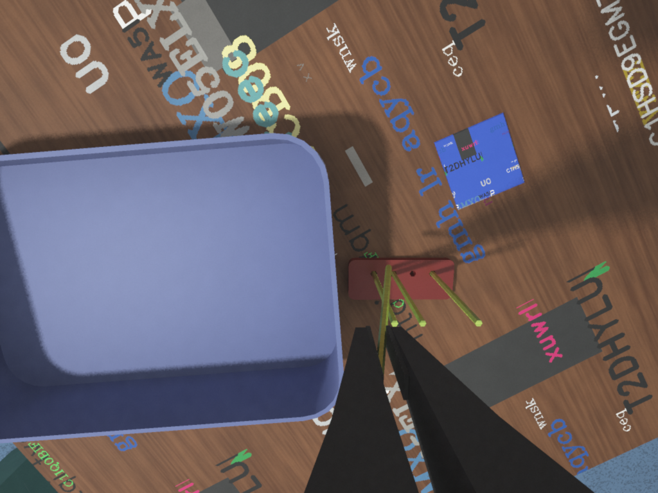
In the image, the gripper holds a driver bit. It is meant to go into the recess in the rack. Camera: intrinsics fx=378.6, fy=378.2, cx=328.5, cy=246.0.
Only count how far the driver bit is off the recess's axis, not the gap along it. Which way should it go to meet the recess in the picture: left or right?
Right

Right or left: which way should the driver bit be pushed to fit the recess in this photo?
It should be pushed to the right.

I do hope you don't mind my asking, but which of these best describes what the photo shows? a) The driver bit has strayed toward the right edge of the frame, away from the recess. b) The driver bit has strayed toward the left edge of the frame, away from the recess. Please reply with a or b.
b

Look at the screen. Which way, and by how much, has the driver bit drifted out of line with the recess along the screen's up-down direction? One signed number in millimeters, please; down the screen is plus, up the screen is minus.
-14.8 mm

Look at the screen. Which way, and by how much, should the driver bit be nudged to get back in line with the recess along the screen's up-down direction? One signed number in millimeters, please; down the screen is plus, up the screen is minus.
+14.8 mm

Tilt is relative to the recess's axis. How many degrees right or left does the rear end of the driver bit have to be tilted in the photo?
11° right.

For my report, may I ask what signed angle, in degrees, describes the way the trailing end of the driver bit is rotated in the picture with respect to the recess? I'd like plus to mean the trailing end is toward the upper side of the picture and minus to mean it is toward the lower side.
-14°

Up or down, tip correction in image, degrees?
Down 14°

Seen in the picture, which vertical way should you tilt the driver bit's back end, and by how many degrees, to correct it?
Up, 14°
